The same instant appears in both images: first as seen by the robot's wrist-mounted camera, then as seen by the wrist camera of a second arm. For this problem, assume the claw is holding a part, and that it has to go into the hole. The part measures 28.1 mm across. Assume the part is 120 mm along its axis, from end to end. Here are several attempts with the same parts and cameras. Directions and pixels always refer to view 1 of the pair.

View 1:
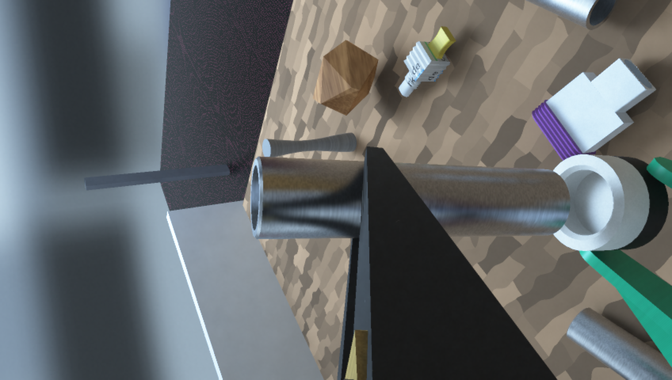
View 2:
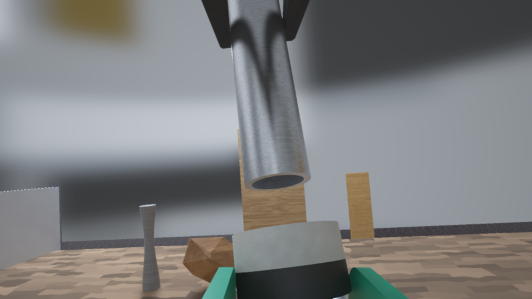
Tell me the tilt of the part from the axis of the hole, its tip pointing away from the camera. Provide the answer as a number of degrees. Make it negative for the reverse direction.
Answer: 0

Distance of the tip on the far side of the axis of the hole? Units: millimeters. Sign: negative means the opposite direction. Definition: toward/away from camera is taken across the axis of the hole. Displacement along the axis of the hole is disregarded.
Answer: 0

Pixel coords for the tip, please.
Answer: (543, 202)

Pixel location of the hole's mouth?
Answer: (579, 202)

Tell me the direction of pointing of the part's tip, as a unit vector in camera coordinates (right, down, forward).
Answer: [0.95, 0.02, 0.30]

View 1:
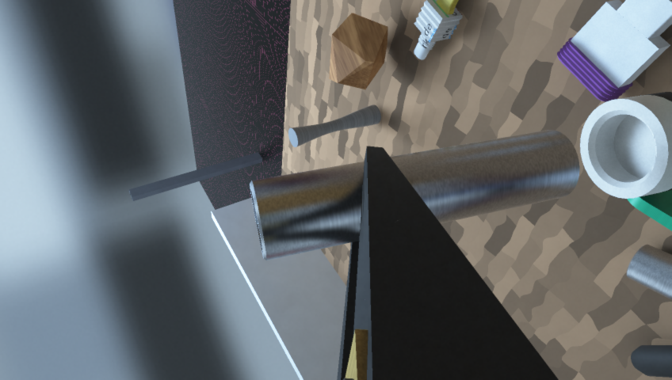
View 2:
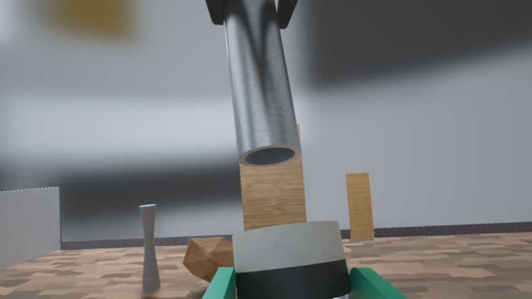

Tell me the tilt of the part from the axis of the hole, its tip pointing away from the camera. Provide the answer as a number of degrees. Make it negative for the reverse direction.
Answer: 0

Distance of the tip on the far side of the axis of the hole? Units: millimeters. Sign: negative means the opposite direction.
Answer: 2

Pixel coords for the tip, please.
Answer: (552, 164)

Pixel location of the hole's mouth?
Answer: (619, 149)

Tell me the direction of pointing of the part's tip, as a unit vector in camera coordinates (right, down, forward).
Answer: [0.96, -0.18, 0.22]

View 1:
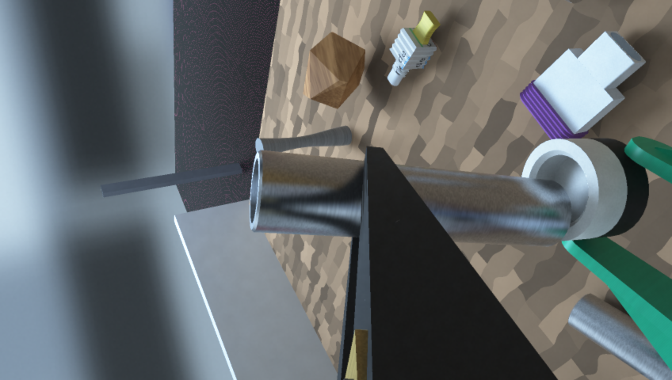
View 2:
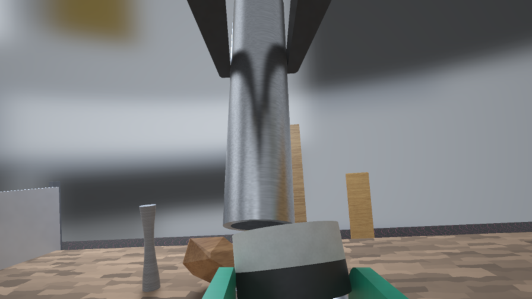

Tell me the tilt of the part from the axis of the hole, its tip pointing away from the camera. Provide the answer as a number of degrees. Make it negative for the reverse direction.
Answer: 2

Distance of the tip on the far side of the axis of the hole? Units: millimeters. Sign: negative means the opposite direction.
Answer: 5

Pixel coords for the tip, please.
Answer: (544, 213)

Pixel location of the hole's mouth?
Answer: (555, 190)

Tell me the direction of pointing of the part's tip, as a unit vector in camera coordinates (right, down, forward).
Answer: [0.96, 0.08, 0.28]

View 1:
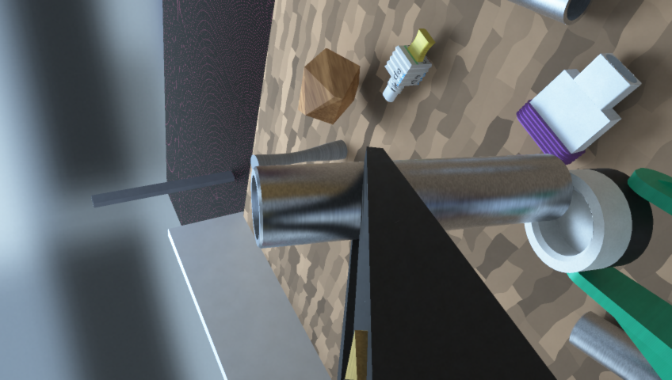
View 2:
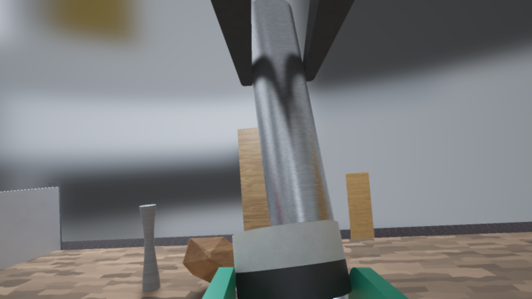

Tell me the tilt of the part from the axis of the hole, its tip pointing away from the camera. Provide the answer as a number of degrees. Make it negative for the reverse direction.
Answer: 0

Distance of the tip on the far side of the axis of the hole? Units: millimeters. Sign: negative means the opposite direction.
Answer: 3

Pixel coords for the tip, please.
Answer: (545, 187)

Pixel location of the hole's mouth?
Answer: (559, 221)

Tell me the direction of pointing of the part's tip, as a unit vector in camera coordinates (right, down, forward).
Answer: [0.96, -0.06, 0.28]

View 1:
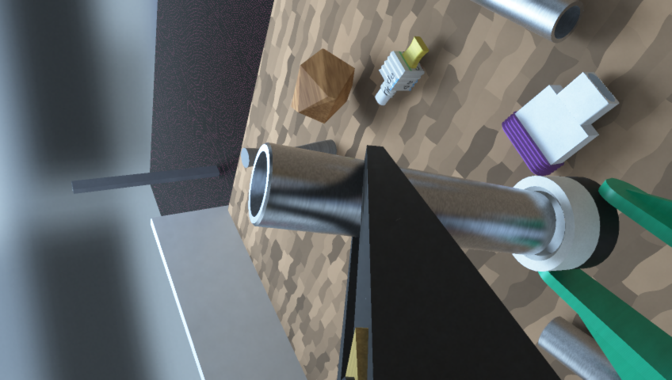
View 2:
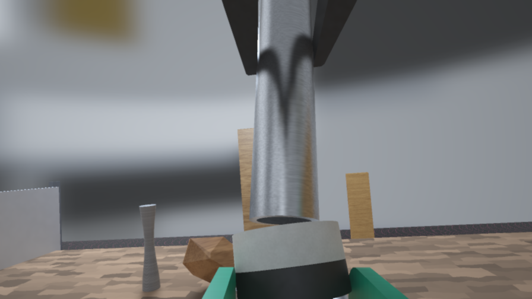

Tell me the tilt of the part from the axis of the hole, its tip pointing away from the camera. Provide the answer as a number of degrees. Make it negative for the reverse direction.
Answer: 5

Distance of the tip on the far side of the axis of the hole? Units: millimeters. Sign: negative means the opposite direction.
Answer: 0

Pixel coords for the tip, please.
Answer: (528, 223)

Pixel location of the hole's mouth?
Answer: (534, 223)

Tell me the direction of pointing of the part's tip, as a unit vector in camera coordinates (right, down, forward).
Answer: [0.91, 0.14, 0.38]

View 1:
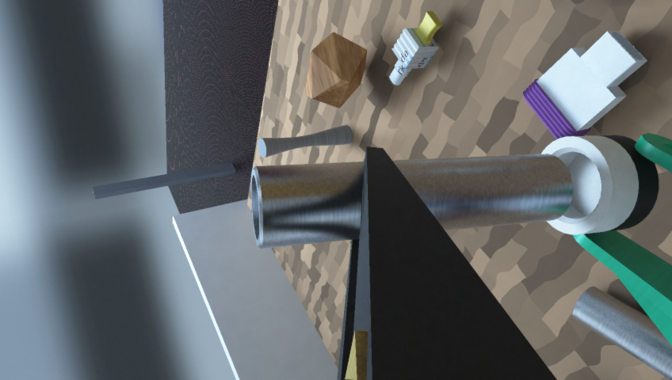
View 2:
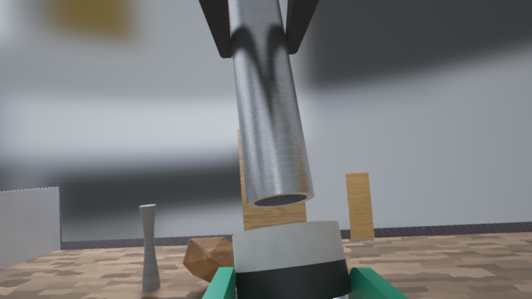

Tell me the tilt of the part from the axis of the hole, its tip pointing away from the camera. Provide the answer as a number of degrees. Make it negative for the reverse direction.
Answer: 0

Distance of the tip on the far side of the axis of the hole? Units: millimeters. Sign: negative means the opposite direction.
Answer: 0

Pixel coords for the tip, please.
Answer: (545, 187)

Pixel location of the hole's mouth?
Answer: (568, 185)

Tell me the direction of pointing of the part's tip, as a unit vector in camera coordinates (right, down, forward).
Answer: [0.96, -0.06, 0.28]
